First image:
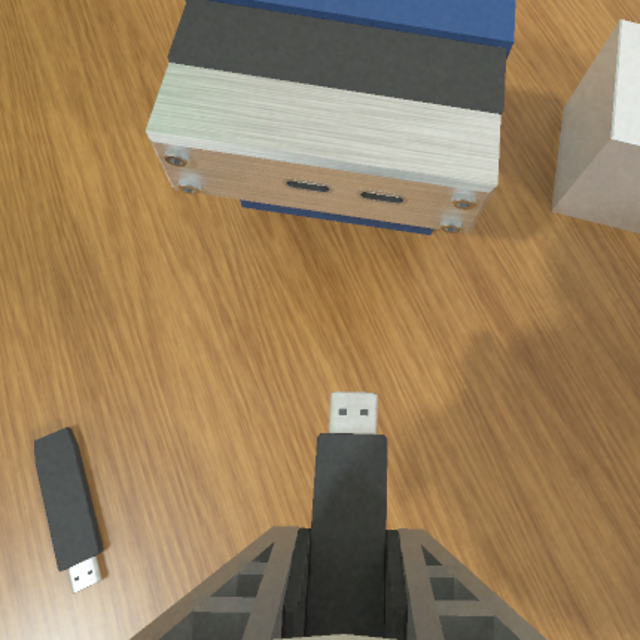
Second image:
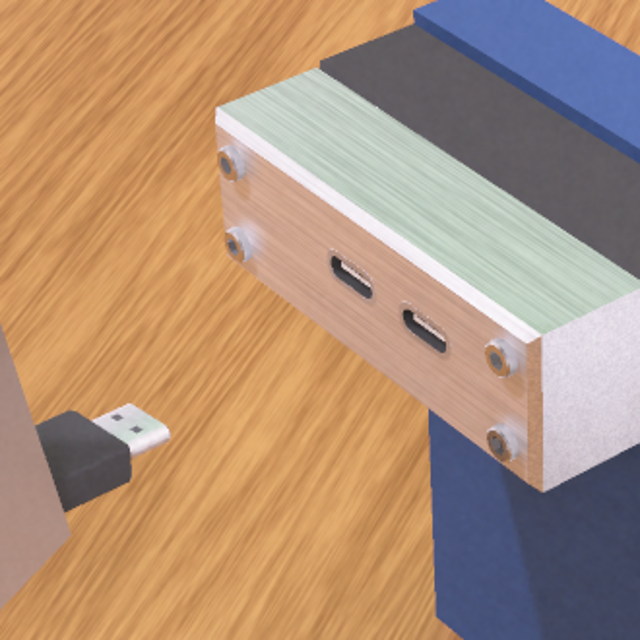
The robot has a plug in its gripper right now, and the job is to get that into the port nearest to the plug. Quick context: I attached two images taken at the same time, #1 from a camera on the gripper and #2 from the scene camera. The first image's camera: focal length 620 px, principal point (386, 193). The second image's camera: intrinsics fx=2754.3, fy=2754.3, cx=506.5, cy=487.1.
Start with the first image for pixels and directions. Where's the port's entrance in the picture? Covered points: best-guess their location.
(381, 197)
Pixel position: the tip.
(354, 393)
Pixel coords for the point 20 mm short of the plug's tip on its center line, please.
(348, 523)
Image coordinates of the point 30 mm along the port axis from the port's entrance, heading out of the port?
(362, 339)
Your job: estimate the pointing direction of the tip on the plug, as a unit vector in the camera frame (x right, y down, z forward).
[0.02, -0.86, 0.50]
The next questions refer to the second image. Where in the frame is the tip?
(149, 422)
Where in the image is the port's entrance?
(424, 330)
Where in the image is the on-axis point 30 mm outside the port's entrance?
(228, 422)
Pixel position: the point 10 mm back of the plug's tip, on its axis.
(81, 453)
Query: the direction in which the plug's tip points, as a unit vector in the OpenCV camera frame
[0.71, -0.38, 0.59]
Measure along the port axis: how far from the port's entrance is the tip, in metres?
0.0406 m
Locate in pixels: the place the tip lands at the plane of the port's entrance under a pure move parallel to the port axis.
(422, 297)
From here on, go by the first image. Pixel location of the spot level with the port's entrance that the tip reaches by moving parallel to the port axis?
(382, 186)
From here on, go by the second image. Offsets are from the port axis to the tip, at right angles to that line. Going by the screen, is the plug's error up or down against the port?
The error is up on the screen.
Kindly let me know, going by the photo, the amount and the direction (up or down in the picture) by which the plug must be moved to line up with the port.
Down, 4.0 mm
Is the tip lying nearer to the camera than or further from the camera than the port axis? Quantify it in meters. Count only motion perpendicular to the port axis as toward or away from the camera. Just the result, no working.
0.0031 m nearer
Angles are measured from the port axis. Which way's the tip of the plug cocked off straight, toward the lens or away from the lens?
Away
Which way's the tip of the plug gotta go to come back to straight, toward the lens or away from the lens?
Toward
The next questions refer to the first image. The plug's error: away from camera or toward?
Toward the camera.
